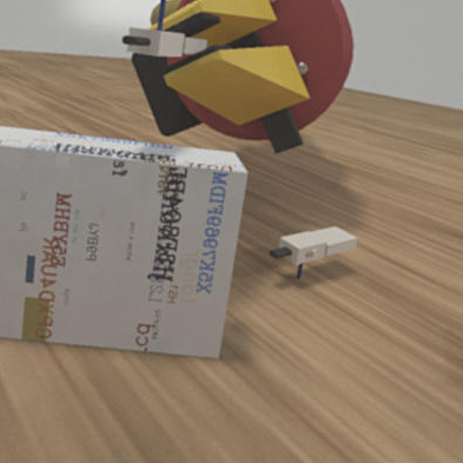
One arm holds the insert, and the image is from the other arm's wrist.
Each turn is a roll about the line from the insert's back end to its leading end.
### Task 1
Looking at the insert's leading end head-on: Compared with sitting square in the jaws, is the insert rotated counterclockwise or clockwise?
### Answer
Clockwise
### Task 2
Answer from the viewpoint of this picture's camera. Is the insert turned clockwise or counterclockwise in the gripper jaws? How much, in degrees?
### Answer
Clockwise, 31 deg
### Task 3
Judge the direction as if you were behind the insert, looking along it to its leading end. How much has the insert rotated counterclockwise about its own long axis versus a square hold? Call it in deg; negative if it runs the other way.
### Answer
31
